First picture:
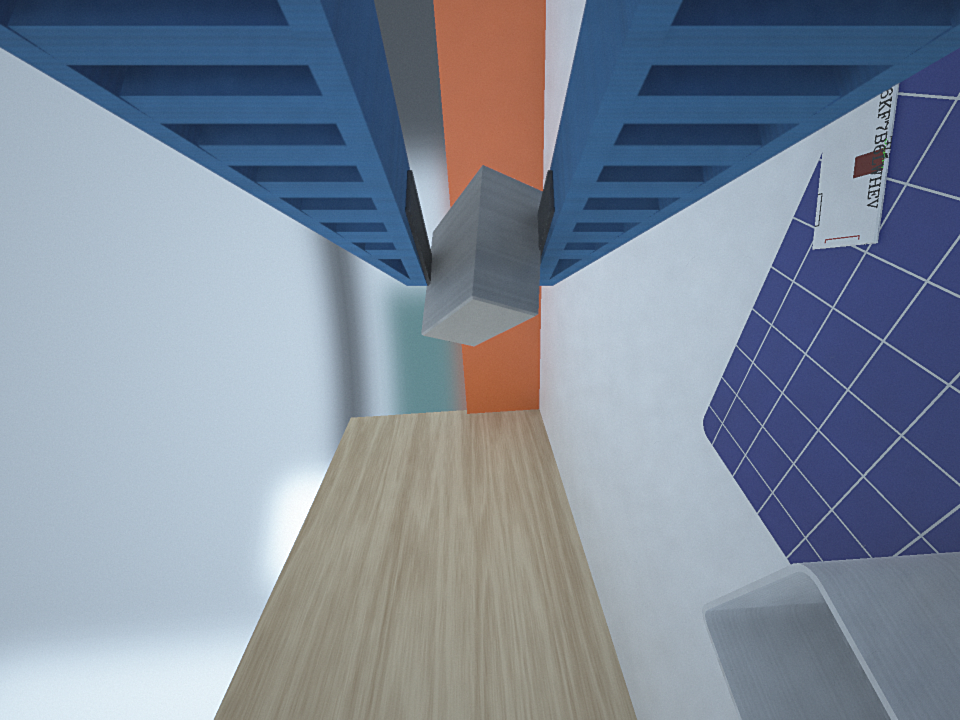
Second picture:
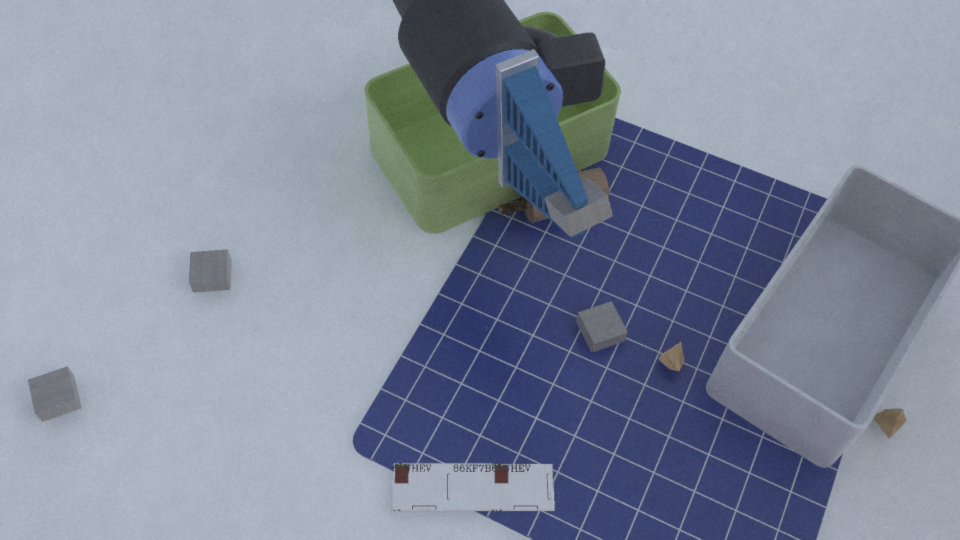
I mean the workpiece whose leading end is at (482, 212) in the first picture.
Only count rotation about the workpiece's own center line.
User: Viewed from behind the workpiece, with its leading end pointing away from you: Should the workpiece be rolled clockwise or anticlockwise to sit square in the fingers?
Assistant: anticlockwise

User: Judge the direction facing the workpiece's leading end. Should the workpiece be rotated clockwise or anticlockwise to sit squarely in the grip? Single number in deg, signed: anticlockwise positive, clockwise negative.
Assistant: -27
